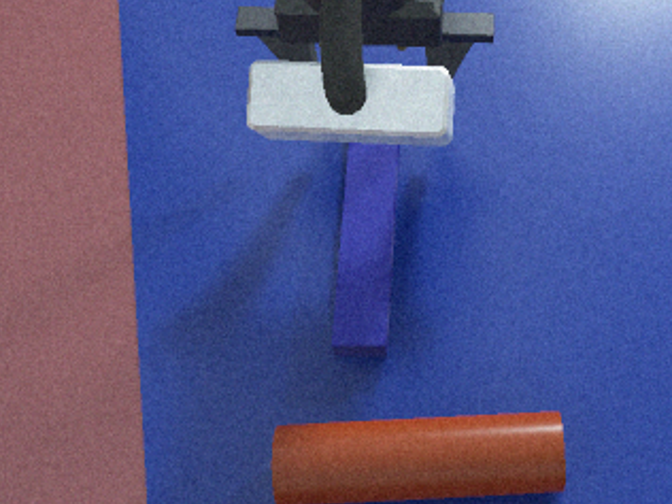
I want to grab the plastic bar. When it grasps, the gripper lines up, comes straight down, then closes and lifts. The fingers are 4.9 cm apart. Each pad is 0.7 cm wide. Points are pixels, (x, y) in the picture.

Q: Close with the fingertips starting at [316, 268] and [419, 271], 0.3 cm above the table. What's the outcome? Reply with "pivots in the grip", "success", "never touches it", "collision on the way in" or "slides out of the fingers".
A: success
